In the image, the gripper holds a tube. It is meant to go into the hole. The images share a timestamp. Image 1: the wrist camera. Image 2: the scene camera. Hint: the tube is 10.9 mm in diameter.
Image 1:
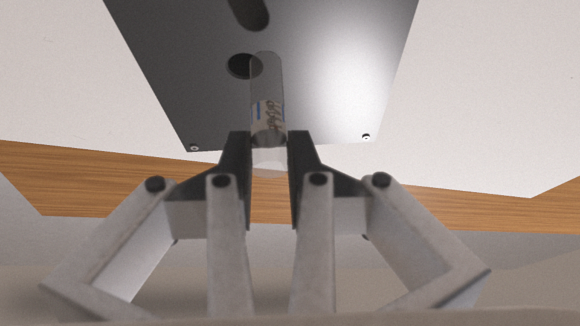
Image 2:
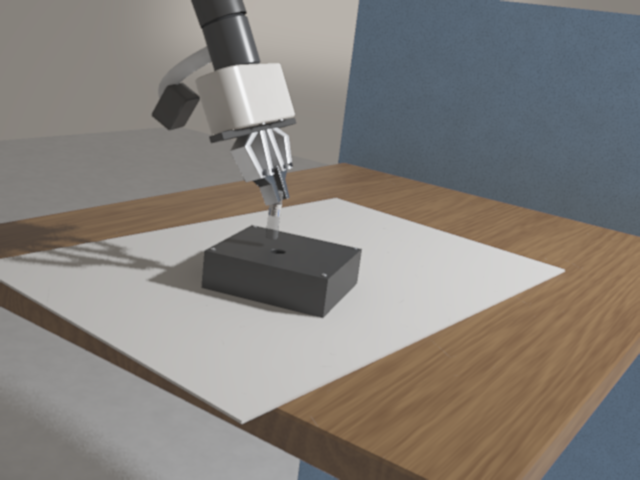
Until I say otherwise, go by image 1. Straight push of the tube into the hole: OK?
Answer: Not yet. Shift the tube 7.6 mm left and 11.7 mm away from the camera. Then push it straight in.
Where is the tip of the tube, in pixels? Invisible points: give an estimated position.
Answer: [265, 60]
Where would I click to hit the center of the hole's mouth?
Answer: [244, 66]
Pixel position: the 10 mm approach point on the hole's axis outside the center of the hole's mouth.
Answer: [244, 87]
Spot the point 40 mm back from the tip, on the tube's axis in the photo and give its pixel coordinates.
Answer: [270, 162]
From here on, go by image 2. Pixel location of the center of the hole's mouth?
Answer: [277, 251]
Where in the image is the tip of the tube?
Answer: [271, 237]
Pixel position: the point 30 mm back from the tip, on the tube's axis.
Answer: [275, 205]
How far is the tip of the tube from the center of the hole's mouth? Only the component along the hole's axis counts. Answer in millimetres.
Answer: 8.0 mm
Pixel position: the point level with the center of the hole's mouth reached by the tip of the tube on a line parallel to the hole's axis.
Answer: [270, 246]
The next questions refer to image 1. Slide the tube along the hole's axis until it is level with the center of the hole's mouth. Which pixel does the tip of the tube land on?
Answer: [265, 44]
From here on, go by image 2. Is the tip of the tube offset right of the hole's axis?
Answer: no
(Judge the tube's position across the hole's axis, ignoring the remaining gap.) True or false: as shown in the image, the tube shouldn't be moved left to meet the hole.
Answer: True
